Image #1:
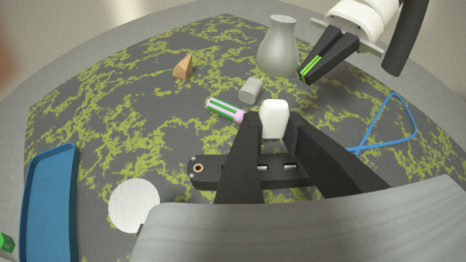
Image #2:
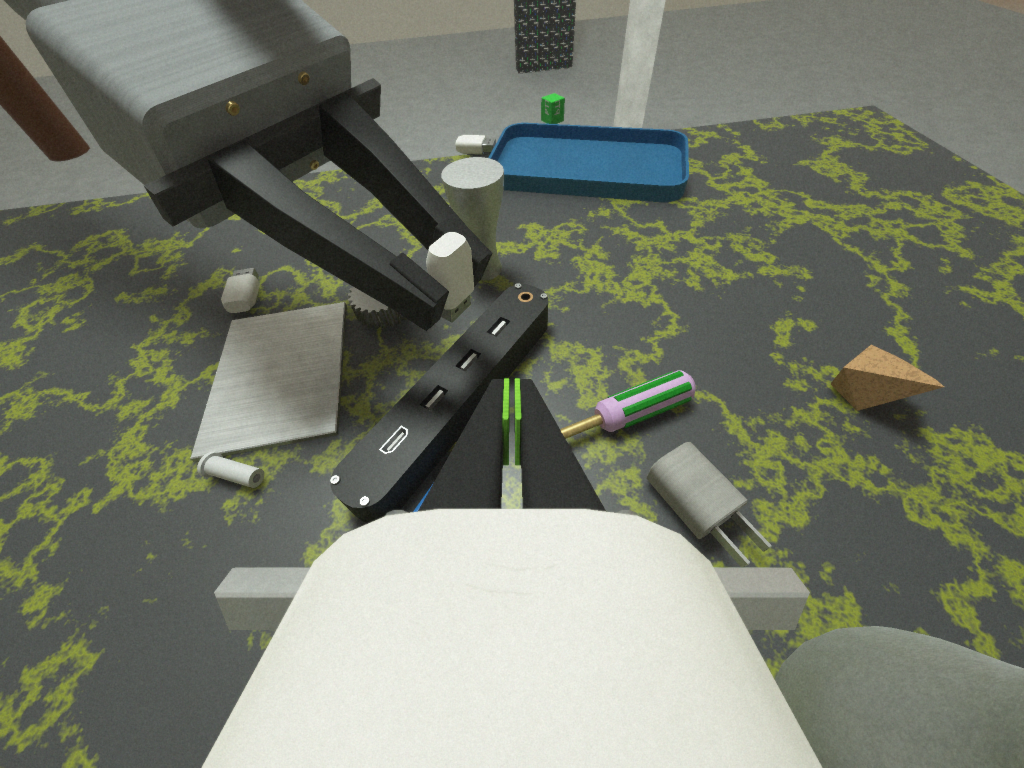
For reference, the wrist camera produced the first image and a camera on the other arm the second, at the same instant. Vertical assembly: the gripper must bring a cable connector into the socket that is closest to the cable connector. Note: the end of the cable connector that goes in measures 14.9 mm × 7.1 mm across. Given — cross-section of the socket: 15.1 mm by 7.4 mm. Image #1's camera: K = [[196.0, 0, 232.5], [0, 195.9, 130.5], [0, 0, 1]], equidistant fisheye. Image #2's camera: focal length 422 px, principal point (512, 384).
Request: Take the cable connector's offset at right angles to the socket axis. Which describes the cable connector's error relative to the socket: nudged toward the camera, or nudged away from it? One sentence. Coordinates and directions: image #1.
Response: It's nudged away from the camera.

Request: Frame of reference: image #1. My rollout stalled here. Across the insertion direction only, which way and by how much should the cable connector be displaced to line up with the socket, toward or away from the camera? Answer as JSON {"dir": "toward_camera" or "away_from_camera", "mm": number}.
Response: {"dir": "toward_camera", "mm": 1.3}

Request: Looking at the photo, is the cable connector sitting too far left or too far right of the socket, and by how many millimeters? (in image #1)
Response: Too far right, 1.9 mm

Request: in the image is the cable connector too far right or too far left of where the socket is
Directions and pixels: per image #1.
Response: too far right

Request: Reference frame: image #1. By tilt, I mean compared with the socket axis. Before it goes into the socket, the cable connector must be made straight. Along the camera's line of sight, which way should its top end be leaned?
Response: Toward the camera

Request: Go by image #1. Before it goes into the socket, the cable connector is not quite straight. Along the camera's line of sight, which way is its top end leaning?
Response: Away from the camera
